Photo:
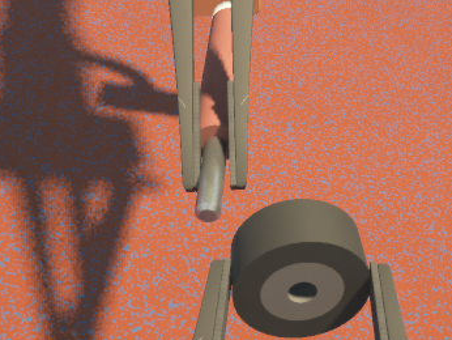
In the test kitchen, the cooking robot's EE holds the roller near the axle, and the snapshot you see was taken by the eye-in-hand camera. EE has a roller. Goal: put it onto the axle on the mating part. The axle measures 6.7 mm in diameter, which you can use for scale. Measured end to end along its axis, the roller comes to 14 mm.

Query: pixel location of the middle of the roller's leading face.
(295, 245)
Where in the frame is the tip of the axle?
(207, 216)
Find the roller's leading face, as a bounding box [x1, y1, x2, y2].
[231, 196, 358, 289]
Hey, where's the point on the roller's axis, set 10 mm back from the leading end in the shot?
(300, 278)
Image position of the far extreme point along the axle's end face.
(207, 222)
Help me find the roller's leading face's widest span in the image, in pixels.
129 px
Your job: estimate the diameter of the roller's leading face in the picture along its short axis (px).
92 px
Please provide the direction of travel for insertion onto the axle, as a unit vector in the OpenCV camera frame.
[-0.02, -0.47, 0.88]
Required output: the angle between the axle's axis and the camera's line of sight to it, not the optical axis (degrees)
44°
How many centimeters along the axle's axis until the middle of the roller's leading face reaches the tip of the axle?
0.25 cm
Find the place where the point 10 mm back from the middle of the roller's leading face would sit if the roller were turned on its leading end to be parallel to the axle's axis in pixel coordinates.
(297, 278)
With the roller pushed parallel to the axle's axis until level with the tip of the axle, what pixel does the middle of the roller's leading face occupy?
(295, 237)
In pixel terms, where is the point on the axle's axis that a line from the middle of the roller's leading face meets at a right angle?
(206, 223)
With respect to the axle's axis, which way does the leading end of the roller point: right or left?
Left
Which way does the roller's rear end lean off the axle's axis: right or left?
Right
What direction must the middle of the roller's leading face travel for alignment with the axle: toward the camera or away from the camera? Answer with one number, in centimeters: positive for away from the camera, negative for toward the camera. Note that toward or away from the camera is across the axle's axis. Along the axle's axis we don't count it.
-0.68
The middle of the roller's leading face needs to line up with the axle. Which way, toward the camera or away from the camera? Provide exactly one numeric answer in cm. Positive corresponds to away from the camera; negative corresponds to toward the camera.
-0.68
